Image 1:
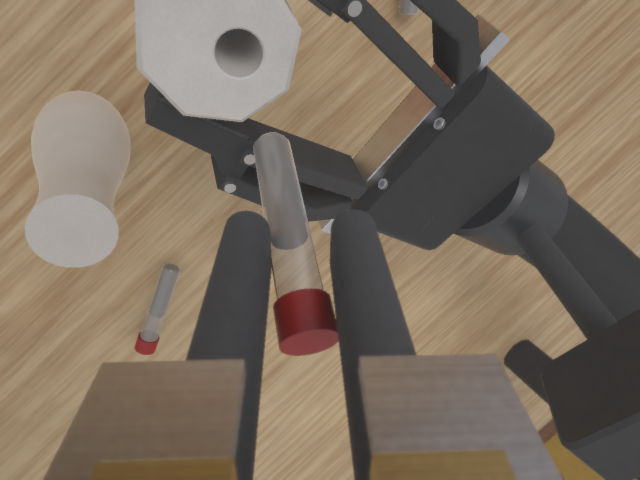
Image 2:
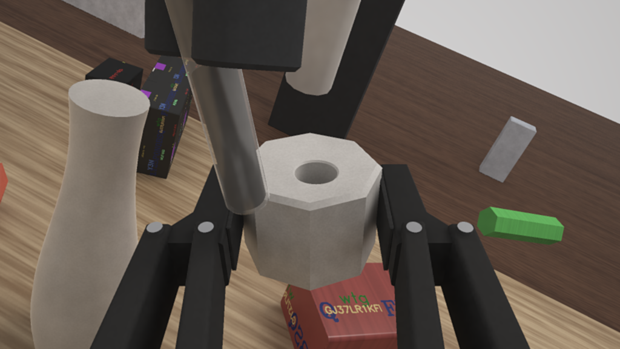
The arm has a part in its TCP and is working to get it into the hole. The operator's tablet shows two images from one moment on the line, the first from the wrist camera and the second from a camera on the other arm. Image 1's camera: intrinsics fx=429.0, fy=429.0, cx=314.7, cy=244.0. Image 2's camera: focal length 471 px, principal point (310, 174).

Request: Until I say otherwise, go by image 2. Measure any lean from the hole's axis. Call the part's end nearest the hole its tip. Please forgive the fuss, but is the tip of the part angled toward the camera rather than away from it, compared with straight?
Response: No
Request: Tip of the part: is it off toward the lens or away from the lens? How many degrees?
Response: Away from the lens, 3°
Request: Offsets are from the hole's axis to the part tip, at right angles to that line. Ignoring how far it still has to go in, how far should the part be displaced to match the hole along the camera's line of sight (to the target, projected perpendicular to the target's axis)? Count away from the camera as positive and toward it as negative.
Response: +22 mm
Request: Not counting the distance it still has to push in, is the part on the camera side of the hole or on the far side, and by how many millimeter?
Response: On the camera side, 22 mm.
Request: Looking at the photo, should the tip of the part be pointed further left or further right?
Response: It should be pointed further left.
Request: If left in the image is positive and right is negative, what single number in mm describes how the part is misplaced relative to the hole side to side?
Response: +21 mm
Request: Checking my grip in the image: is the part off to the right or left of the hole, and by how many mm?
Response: Left, 21 mm
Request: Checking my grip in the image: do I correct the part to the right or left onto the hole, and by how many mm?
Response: Right, 21 mm
